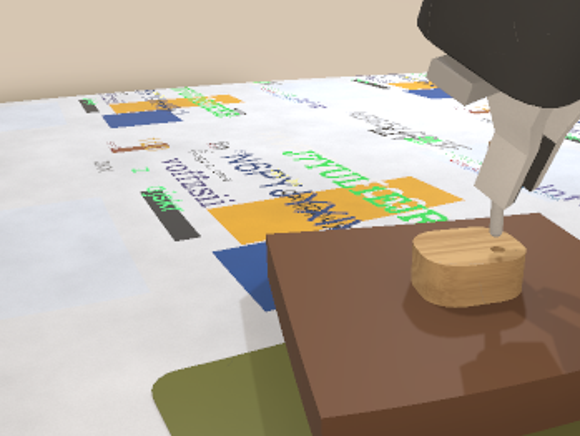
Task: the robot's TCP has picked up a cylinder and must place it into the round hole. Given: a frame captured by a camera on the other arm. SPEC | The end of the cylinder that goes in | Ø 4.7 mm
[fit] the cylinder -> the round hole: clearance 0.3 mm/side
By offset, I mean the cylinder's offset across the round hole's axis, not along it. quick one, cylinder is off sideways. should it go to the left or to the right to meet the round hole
to the right
